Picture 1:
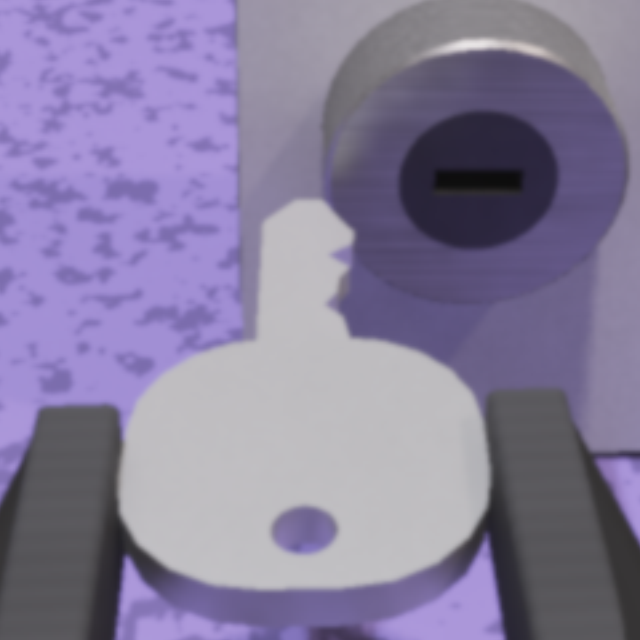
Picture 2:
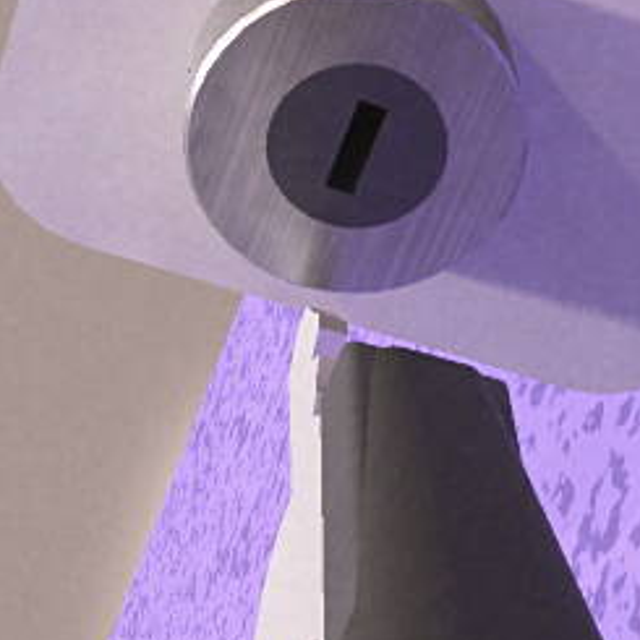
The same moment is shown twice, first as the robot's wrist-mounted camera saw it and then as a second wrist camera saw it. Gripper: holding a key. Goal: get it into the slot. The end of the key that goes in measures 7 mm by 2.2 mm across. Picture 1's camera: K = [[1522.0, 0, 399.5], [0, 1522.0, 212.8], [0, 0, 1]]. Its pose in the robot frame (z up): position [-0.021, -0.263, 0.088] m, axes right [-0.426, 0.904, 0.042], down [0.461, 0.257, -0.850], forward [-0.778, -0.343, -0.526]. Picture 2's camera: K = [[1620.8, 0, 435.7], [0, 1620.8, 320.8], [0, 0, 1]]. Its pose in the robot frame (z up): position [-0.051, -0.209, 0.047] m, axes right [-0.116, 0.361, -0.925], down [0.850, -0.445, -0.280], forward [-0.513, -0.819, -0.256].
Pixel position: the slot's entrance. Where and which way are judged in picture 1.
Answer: (478, 181)
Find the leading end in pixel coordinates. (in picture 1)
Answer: (309, 211)
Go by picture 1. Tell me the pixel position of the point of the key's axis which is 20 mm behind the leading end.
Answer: (307, 372)
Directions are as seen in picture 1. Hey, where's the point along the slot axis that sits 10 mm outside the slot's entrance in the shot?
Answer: (493, 249)
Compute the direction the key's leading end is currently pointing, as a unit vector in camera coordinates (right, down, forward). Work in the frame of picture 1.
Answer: [-0.04, -0.55, 0.83]
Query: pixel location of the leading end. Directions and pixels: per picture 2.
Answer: (316, 321)
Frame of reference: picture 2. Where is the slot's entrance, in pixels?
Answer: (357, 148)
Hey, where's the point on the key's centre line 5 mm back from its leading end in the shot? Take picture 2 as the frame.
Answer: (318, 359)
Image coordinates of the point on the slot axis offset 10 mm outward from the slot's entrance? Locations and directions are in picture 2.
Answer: (362, 214)
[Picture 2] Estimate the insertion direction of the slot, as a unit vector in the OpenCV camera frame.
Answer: [-0.07, -0.53, 0.85]
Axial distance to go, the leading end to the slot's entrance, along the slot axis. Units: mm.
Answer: 2 mm
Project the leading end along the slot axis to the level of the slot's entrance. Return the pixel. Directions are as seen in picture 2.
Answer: (316, 308)
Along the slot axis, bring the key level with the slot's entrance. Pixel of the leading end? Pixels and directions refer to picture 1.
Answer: (308, 200)
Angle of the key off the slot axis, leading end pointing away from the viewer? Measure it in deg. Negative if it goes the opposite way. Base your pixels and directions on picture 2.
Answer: -2
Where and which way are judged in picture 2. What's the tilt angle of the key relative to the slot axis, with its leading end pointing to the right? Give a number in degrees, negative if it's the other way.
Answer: -1
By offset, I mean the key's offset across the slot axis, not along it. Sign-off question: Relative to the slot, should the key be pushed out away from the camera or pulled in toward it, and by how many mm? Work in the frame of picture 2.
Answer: In toward the camera, 13 mm
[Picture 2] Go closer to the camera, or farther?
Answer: Closer.
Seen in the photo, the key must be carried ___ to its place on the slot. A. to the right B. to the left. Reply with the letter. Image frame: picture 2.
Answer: A
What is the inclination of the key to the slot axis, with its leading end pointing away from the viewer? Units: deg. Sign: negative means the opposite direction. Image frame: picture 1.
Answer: -1
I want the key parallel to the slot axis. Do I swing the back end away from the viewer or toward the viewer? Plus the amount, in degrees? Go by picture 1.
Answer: Toward, 1 degree
